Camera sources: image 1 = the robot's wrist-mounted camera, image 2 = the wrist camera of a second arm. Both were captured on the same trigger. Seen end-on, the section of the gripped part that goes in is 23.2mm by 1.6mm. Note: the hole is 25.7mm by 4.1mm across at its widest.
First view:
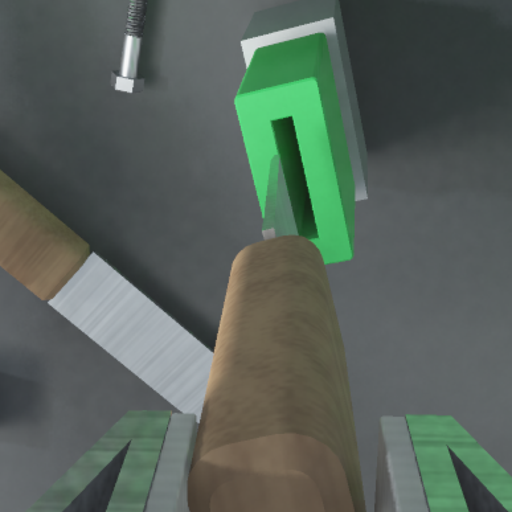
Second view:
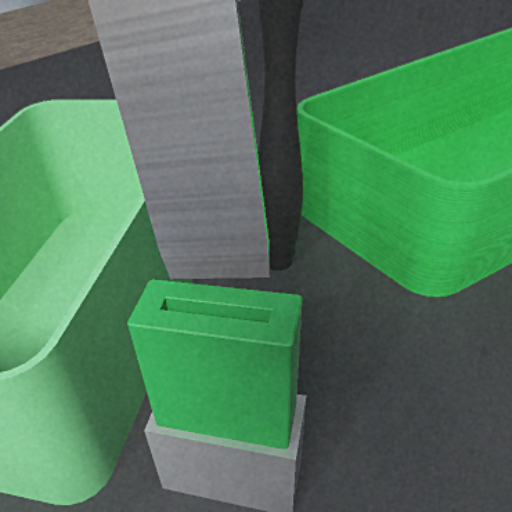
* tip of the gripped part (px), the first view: (290, 210)
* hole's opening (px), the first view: (296, 181)
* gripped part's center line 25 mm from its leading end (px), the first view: (289, 243)
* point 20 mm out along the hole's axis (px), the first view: (289, 217)
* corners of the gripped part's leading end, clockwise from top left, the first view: (274, 155), (278, 154), (305, 264), (301, 265)
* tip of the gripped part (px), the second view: (218, 277)
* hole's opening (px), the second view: (214, 309)
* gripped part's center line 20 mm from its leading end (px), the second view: (200, 190)
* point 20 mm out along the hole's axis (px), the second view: (206, 237)
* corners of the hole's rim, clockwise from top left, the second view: (165, 297), (271, 309), (268, 321), (159, 308)
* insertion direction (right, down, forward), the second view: [0.10, 0.71, 0.70]
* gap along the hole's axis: 10.6 mm
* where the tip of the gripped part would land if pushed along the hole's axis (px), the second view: (222, 312)
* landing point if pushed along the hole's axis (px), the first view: (293, 191)

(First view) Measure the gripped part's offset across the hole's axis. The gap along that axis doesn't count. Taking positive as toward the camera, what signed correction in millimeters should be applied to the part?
+2.3 mm

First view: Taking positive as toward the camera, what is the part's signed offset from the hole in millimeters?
-2.3 mm

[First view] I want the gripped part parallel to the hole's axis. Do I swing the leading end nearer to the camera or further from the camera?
nearer

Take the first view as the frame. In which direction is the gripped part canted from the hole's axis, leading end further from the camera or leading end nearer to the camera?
further

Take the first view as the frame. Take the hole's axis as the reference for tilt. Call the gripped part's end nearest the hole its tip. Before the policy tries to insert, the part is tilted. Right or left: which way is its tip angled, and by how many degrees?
Left, 2 degrees

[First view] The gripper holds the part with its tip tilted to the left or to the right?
The tip is tilted to the left.

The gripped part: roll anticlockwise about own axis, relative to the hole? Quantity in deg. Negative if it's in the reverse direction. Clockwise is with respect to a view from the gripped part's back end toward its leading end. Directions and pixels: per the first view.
1

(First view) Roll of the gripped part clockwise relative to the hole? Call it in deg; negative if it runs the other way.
-1
